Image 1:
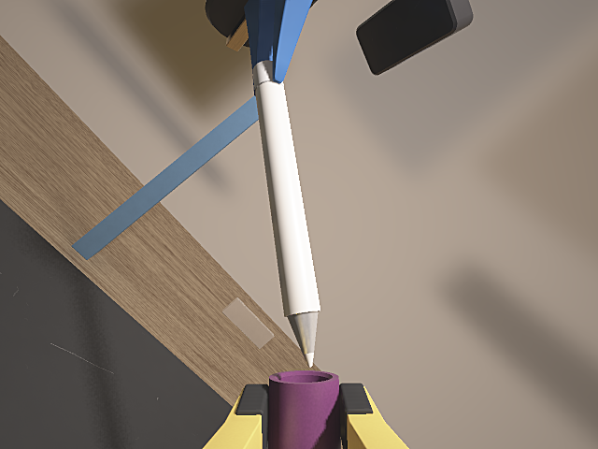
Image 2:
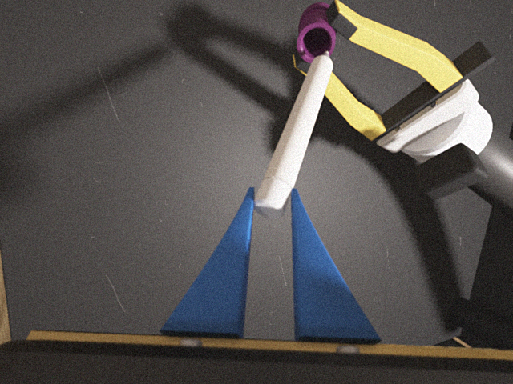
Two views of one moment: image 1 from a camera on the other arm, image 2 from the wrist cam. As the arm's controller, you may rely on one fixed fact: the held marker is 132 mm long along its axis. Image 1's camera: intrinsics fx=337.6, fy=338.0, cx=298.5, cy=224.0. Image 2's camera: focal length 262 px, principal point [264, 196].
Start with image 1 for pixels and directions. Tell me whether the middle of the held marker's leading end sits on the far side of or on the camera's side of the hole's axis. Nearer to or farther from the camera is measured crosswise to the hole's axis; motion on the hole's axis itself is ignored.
Camera's side
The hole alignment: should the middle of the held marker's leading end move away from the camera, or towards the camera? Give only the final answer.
Away
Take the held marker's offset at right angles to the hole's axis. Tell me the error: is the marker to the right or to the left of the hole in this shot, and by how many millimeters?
To the right, 2.3 millimeters
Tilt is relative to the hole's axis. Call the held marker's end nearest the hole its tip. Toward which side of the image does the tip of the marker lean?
Right
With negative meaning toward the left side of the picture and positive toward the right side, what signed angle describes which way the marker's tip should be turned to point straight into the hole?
-8°
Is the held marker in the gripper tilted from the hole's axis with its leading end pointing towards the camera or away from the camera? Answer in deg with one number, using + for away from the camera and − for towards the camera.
-5
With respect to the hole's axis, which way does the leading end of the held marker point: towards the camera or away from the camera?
Towards
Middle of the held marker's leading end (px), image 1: [310, 366]
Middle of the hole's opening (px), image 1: [303, 376]
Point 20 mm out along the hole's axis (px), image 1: [303, 320]
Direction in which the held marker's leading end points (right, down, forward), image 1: [0.15, 0.93, -0.32]
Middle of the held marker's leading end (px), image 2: [327, 52]
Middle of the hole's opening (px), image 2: [315, 44]
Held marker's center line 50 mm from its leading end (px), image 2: [310, 95]
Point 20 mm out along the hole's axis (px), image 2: [314, 57]
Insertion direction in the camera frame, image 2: [0.16, -0.77, 0.61]
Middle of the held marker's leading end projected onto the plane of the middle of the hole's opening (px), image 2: [327, 49]
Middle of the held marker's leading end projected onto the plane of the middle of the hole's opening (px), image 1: [310, 381]
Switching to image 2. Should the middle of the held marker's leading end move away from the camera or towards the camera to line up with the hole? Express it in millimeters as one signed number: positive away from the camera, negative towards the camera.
-3.5
